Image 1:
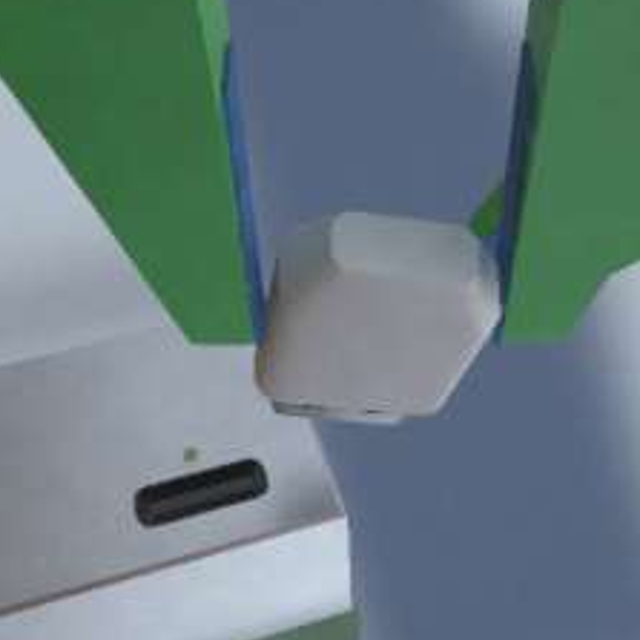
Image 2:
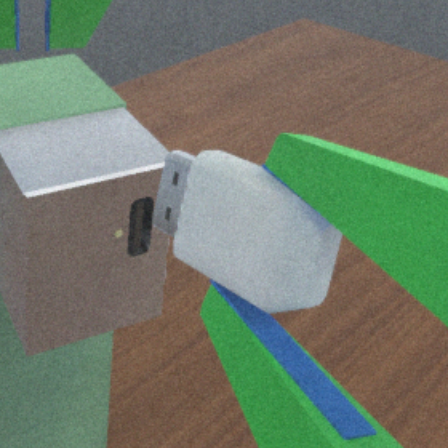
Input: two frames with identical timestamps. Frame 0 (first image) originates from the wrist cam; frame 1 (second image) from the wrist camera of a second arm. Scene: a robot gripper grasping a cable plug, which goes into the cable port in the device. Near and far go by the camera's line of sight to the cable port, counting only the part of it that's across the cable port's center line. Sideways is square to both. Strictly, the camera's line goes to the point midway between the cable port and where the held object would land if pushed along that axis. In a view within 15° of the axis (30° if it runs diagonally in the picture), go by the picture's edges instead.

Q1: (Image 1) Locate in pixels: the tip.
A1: (337, 398)
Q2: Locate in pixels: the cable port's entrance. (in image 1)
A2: (201, 492)
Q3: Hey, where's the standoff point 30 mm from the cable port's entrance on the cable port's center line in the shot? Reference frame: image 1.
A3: (166, 352)
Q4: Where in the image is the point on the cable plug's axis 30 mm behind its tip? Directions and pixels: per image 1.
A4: (390, 282)
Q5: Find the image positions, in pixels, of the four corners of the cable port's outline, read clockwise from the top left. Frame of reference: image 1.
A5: (129, 490), (260, 454), (273, 493), (139, 531)
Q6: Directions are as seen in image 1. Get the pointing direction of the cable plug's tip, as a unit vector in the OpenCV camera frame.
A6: [-0.24, 0.40, 0.89]
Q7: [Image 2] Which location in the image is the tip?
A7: (167, 188)
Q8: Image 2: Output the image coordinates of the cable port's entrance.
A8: (140, 227)
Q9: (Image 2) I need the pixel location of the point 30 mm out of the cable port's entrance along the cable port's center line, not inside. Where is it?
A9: (209, 315)
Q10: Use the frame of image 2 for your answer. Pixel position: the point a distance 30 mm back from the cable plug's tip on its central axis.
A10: (288, 248)
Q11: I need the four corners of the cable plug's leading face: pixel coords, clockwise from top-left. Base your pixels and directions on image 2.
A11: (166, 150), (185, 150), (169, 225), (149, 227)
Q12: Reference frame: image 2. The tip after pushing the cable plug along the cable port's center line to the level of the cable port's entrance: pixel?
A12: (142, 161)
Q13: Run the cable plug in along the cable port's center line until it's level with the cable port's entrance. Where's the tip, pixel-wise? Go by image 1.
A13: (340, 448)
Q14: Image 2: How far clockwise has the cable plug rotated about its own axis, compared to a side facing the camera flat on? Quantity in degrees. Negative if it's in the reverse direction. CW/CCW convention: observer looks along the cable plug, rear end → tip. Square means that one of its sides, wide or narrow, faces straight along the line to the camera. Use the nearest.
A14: -20
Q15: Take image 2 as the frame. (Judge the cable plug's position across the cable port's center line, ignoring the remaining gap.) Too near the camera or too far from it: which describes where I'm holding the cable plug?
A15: Too near the camera.
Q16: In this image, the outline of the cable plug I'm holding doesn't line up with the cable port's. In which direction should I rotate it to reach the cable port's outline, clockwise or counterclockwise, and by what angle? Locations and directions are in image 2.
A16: Counterclockwise, 17°.
